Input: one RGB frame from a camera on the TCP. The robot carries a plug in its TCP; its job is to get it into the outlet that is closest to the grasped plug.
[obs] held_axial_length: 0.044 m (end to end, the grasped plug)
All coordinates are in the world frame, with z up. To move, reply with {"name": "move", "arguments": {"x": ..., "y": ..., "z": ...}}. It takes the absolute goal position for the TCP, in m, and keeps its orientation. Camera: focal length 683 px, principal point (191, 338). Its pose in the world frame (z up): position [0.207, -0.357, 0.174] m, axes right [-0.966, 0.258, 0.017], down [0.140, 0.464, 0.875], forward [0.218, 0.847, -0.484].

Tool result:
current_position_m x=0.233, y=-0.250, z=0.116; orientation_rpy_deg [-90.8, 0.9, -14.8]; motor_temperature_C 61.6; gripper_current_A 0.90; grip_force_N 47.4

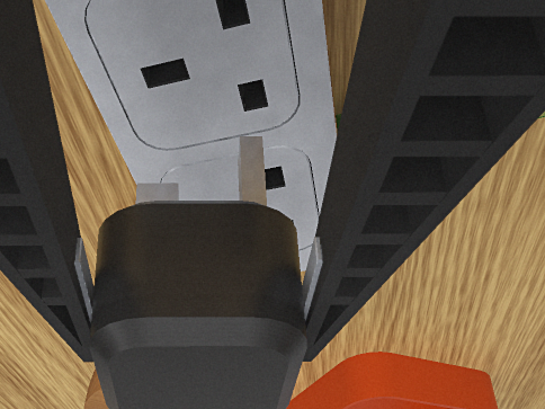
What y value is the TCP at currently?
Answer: -0.250 m
